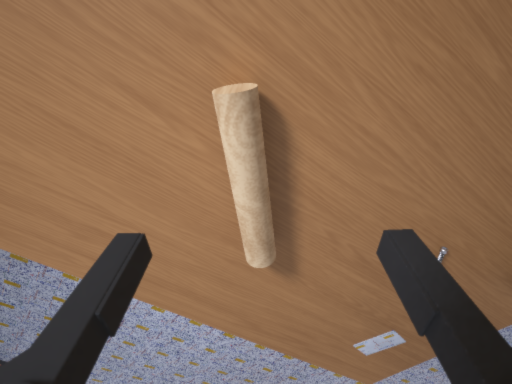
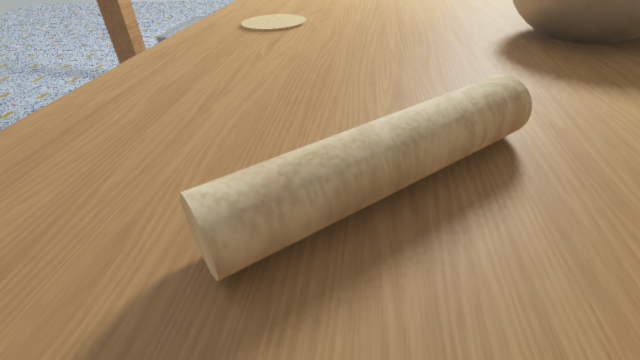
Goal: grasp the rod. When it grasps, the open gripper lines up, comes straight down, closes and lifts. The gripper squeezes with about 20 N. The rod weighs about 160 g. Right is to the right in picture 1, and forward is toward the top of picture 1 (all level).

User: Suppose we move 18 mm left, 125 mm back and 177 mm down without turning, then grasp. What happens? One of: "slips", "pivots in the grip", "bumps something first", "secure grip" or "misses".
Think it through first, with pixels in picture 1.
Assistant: Open fingertips: [210, 214] and [280, 213]
Their height above the table: 7 mm
Way in: clear.
The fingers overlap it by 33 mm from their tips.
Width at the pads: 40 mm
Once gripped, the pads press on it head-on.
Weight: about 160 g
Center of mass: [250, 189], 45 mm horizontally from the middle of where it's gripped
The pads can hold that.
Answer: secure grip
